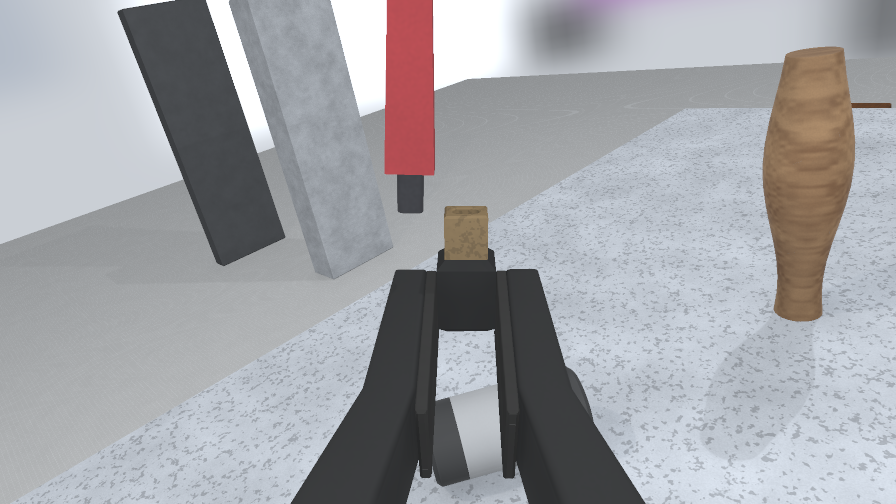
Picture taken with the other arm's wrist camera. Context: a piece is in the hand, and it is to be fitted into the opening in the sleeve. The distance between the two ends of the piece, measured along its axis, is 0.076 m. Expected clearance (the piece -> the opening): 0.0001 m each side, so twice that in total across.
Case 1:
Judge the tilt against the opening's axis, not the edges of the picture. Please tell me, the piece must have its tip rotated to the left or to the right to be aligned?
To the right.

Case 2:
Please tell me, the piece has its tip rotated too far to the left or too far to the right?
Too far to the left.

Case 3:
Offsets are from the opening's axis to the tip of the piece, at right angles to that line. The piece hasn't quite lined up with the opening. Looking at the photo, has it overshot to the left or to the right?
It has overshot to the left.

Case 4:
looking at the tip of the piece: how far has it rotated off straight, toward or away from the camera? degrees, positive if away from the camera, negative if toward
-3°
